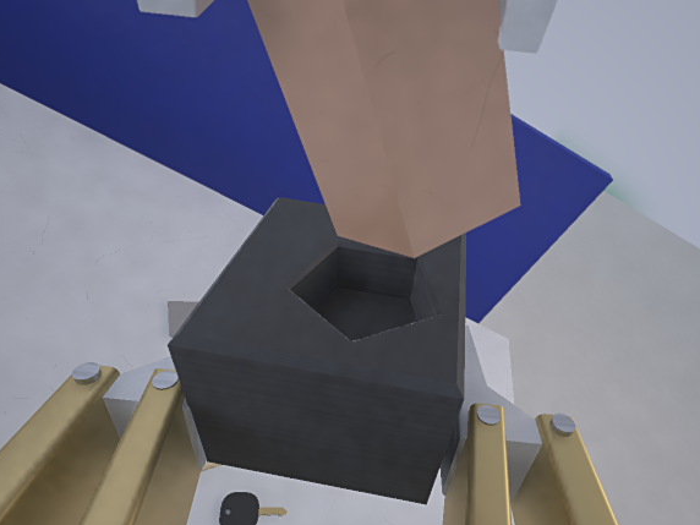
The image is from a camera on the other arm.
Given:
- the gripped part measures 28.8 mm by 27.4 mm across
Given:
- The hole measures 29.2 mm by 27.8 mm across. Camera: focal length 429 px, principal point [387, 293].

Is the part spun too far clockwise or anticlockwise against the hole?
clockwise
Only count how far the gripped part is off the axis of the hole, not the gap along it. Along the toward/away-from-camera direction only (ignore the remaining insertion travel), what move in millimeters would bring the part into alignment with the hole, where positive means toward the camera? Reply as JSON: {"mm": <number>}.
{"mm": -4.3}
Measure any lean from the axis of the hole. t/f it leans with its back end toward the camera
false
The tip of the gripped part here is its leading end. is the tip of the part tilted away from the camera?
no
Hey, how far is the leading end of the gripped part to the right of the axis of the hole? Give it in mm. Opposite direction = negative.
8.6
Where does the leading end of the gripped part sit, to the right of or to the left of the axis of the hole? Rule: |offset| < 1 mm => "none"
right
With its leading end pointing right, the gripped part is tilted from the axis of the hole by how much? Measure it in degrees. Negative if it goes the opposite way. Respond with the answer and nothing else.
22
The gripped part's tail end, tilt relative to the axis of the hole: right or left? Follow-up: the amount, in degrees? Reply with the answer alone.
left, 22°
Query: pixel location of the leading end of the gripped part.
[426, 207]
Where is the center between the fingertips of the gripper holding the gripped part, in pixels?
[348, 16]
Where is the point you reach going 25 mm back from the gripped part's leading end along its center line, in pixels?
[384, 34]
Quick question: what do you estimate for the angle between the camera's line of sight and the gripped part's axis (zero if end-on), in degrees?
66°
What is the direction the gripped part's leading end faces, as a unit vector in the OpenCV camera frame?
[0.27, 0.79, 0.55]
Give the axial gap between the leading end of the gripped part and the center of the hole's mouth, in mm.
21.0 mm
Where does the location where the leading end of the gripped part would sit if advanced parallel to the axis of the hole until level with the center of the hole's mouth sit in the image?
[409, 304]
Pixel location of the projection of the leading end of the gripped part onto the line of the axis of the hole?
[376, 188]
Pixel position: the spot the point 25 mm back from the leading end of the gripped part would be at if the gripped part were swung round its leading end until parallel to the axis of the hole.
[457, 30]
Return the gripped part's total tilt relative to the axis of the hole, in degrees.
22°
